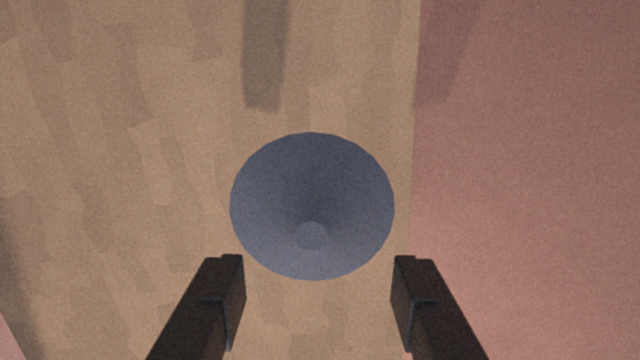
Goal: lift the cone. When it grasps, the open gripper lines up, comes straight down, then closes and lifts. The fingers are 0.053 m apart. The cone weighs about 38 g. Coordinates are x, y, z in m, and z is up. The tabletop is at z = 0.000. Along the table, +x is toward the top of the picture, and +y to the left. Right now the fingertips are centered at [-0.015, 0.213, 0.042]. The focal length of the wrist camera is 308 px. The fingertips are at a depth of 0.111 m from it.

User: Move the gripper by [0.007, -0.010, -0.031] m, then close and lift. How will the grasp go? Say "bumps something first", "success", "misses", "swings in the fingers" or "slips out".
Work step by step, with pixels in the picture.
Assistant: Open fingertips: [282, 219] and [400, 220]
Their height above the table: 0.011 m
Way in: a finger hits the cone at [279, 230].
Answer: bumps something first
